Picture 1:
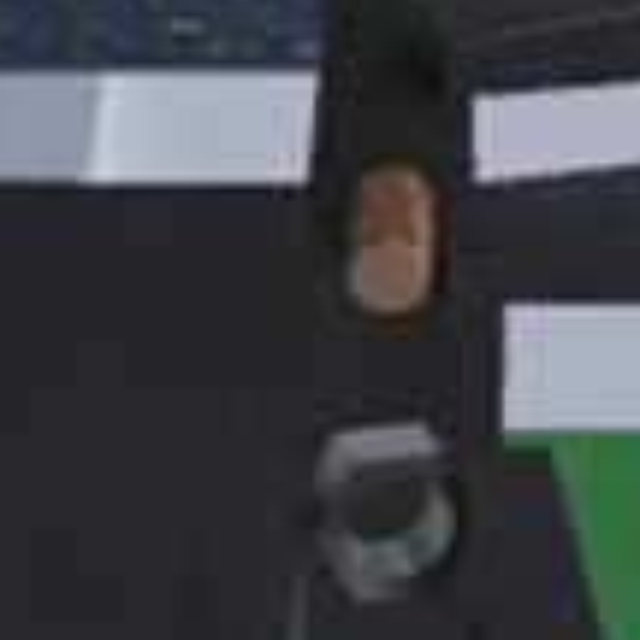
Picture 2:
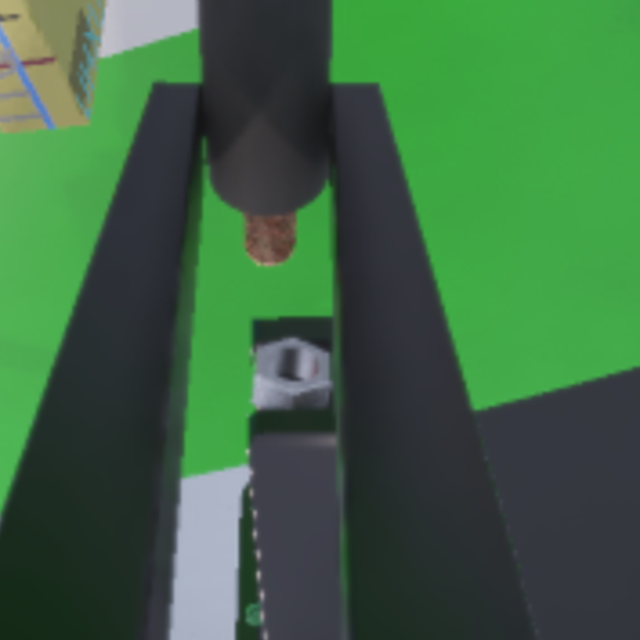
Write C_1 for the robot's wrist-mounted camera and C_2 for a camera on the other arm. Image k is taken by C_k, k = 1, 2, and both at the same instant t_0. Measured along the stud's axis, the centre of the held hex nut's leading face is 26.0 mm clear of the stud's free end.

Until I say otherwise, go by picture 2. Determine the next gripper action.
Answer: Swing the held hex nut's rear end 7 degrees right and 16 degrees farther from the camera, pivoting on its leading end. Shift the held hex nut 2.6 mm left. Then guide it straight on.
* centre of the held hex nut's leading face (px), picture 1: (379, 495)
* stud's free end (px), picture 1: (388, 278)
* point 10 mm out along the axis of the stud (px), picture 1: (386, 343)
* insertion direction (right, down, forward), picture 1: [0.02, -0.33, 0.94]
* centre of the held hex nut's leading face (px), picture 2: (293, 363)
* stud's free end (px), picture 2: (270, 246)
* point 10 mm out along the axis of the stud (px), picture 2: (271, 295)
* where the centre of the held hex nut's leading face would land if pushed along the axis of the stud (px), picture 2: (293, 245)
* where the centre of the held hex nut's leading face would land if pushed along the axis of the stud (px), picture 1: (385, 310)

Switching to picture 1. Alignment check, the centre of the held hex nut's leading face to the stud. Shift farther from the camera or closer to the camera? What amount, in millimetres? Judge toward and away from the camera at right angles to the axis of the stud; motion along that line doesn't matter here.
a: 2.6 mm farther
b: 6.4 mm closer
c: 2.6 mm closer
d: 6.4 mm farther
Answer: c

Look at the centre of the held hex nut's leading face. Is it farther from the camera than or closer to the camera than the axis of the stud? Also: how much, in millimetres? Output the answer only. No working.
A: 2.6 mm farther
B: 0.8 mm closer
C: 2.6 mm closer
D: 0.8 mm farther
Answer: A
